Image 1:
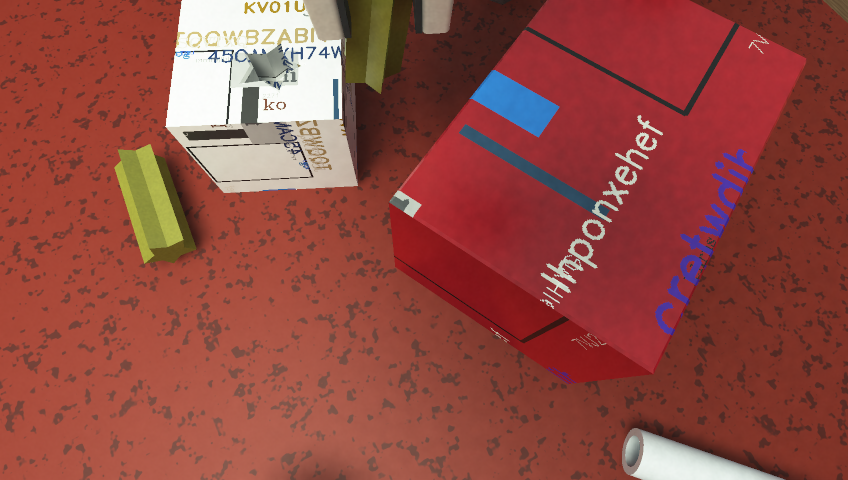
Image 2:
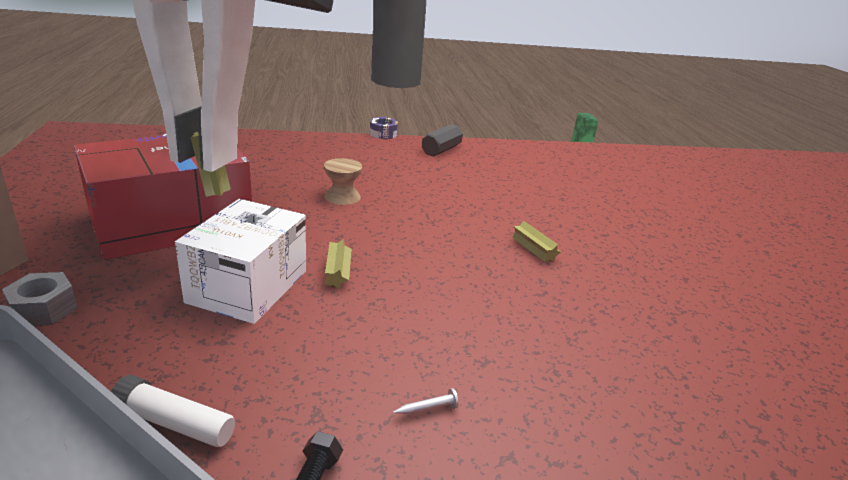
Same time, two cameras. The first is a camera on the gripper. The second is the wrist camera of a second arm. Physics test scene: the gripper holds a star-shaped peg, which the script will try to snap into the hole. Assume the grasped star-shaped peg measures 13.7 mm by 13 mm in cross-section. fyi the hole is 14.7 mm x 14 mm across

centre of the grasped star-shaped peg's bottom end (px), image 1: x=370, y=70
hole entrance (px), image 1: x=269, y=65
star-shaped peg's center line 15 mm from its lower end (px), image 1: x=374, y=19
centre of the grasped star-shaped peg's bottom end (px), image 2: x=217, y=191
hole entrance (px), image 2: x=250, y=218
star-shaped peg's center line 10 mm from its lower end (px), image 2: x=212, y=174
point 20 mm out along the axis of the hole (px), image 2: x=247, y=184
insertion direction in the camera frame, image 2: [-0.09, 0.87, 0.49]
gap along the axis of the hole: 6.4 mm
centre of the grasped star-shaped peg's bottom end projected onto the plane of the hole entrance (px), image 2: x=218, y=202
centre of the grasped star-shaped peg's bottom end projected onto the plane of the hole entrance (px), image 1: x=372, y=87

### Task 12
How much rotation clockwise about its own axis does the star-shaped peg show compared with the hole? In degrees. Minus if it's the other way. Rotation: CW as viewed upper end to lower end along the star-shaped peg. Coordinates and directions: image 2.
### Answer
0

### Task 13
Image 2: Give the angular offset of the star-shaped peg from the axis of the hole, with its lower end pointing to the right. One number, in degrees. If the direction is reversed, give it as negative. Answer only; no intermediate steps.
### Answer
8

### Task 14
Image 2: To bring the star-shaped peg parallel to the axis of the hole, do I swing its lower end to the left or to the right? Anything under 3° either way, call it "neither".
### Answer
left

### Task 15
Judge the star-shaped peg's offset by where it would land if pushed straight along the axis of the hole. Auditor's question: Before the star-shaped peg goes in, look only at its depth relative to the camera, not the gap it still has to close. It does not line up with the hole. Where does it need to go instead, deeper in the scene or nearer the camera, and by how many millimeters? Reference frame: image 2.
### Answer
Nearer the camera, 21.5 mm

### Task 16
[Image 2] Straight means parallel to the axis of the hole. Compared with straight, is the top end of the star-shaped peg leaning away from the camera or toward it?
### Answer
Away

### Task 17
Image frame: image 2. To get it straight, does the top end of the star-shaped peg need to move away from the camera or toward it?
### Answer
Toward
